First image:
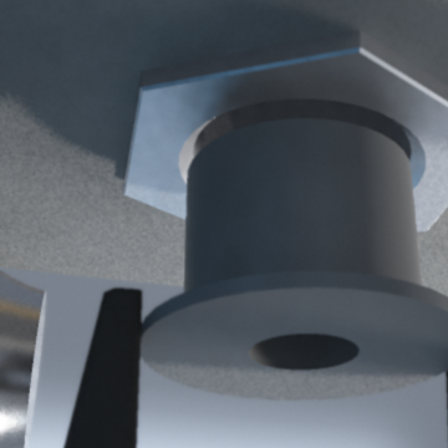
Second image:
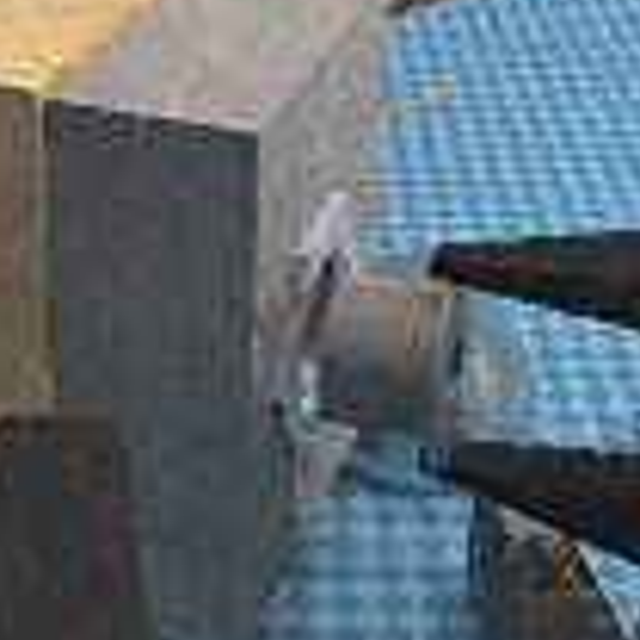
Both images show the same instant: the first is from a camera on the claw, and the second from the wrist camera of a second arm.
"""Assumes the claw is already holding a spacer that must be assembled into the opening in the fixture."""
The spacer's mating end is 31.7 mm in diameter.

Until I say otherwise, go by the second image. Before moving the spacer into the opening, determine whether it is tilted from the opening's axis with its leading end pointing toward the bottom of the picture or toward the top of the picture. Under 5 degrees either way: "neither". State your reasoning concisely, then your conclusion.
Leading end at (337, 348)
20 mm back along its center line: (428, 364)
If it were straight, that would be at (428, 367)
The difference has a component of 2.6 px toward the top of the picture
At about 4.84 px/mm, that's 2.6 / 4.84 = 0.5 mm
Its tail end leans asin(0.5 / 20) = 1° that way, so its leading end points toward the bottom of the picture
Final answer: neither
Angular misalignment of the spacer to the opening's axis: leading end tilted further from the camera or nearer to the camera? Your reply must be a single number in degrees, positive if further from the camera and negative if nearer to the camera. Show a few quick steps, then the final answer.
If it were straight, the spacer would be seen about 78° from end-on
It's seen about 77° from end-on
Its tail end leans 78 - 77 = 1° nearer to the camera, so its leading end points further from the camera
Final answer: +1
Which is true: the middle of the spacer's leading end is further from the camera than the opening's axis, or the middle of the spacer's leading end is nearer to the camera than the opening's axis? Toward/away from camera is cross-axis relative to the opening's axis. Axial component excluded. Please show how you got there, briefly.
The second image: leading end at (337, 348), opening at (323, 328)
The first image: leading end at (298, 179), opening at (301, 169)
Let g be the gap along the axis, d the offset away from the second image's camera, and s the offset downward in the second image
s ≈ 3.5 mm
In the second image it looks 3.7 mm out along the axis: 0.98 g + 0.22 d = 3.7
In the first image it looks -0.4 mm across the axis (right is positive): -0.73 d - 0.68 s = -0.4
Solving: g = 4.4 mm, d = -2.7 mm
Final answer: Nearer
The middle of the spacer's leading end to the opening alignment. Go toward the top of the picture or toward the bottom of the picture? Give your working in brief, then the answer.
Leading end at (337, 348), opening at (323, 328)
Gap along the axis ≈ 4.3 mm
Pushed straight in, it lands at (317, 344)
Its miss has a component of 16.7 px toward the bottom of the picture
Scale that way ≈ 4.73 px/mm
Offset = 16.7 / 4.73 = 3.5 mm
Final answer: Up
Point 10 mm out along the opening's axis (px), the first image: (301, 229)
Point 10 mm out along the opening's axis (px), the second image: (368, 337)
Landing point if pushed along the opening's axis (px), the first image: (298, 153)
